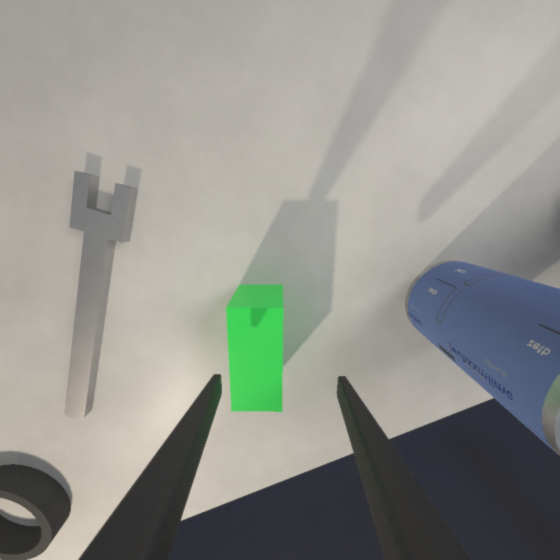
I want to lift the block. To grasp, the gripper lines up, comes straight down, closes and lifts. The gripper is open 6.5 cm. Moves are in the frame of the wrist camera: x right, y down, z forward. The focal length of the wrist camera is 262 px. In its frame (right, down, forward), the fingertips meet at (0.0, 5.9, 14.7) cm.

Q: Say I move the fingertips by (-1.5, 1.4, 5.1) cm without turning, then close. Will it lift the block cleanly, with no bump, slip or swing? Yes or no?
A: Yes
